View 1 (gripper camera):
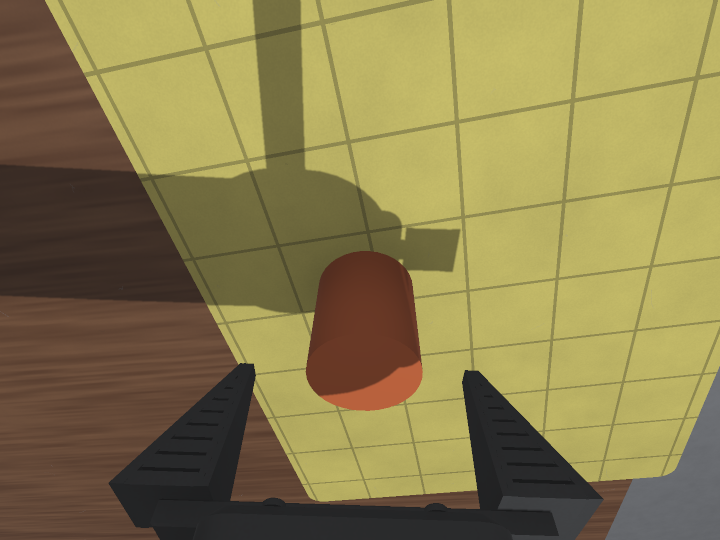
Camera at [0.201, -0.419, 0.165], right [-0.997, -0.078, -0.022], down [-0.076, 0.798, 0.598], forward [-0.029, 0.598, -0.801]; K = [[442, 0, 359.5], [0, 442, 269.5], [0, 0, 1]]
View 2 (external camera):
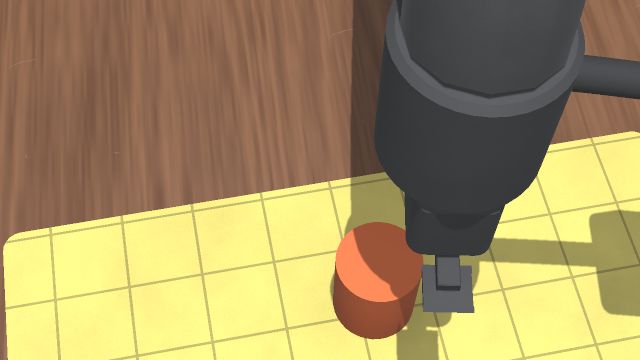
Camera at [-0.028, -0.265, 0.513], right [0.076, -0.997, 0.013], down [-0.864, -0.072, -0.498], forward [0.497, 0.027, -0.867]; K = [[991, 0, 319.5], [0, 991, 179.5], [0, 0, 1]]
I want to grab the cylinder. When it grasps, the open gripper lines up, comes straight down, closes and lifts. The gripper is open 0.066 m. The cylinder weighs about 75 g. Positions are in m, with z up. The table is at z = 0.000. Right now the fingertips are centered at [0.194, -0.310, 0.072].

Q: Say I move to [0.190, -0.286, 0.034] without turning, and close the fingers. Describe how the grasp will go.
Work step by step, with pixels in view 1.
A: Open fingertips: [287, 336] and [445, 341]
Their height above the table: 0.034 m
Way in: clear.
The fingers overlap it by 0.018 m from their tips.
Width at the pads: 0.044 m
Once gripped, the pads press on it head-on.
Weight: about 75 g
Center of mass: [364, 327], 0.001 m horizontally from the middle of where it's gripped
The pads can hold that.
Answer: It's held firmly, and lifts cleanly.

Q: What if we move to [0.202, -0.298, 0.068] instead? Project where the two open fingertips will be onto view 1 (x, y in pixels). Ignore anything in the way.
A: [238, 380] and [432, 386]

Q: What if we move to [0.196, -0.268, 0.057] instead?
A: [266, 407] and [430, 412]

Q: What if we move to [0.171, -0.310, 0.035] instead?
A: [335, 297] and [506, 302]

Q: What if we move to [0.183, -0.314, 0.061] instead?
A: [294, 336] and [494, 342]
